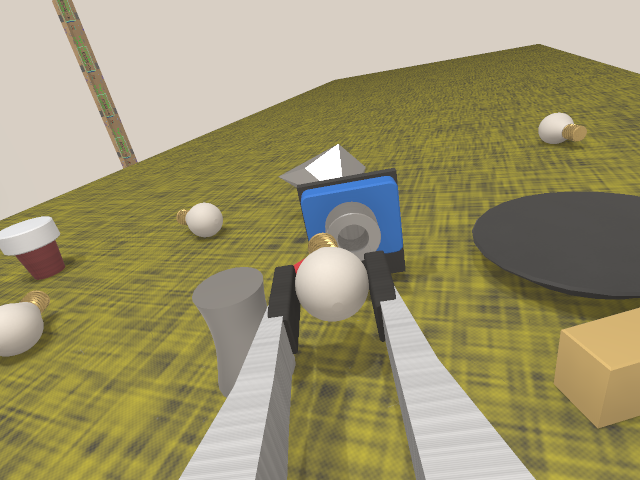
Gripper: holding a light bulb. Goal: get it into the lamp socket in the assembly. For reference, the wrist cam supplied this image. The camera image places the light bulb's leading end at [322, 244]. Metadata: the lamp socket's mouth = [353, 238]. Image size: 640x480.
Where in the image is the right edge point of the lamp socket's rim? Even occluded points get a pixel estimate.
[368, 237]

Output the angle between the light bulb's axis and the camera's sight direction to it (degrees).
30°

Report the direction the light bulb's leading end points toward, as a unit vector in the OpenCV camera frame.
[-0.11, -0.48, 0.87]

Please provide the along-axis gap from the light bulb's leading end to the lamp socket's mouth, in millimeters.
4.3 mm

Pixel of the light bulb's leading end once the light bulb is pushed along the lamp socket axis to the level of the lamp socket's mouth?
[322, 240]

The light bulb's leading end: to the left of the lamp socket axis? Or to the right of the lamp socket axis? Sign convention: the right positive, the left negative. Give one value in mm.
-15.0

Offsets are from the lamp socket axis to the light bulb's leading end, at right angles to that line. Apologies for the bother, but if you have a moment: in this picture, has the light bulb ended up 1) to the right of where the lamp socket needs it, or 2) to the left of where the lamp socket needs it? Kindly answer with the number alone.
2

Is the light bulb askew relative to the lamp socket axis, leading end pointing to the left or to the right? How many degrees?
left, 6°

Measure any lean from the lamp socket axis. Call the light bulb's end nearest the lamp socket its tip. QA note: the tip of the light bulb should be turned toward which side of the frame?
Right

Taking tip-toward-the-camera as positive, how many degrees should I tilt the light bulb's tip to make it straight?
-3 degrees

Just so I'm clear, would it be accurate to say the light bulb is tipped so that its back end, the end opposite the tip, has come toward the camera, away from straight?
No
